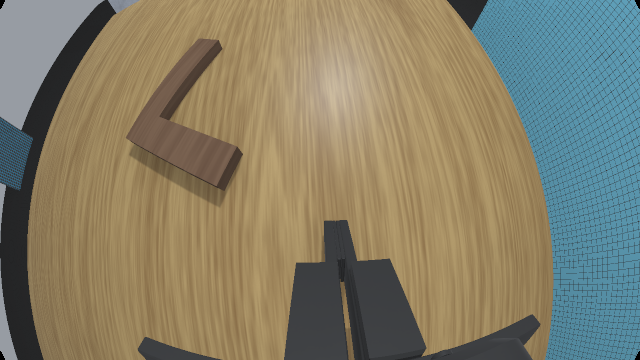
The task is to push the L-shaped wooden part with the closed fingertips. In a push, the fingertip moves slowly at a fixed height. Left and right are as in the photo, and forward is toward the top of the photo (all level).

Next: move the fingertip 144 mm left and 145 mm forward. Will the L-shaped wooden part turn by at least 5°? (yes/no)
yes

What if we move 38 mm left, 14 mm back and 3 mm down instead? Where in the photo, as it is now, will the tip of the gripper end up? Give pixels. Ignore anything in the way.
[268, 255]

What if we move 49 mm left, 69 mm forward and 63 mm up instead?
[224, 50]
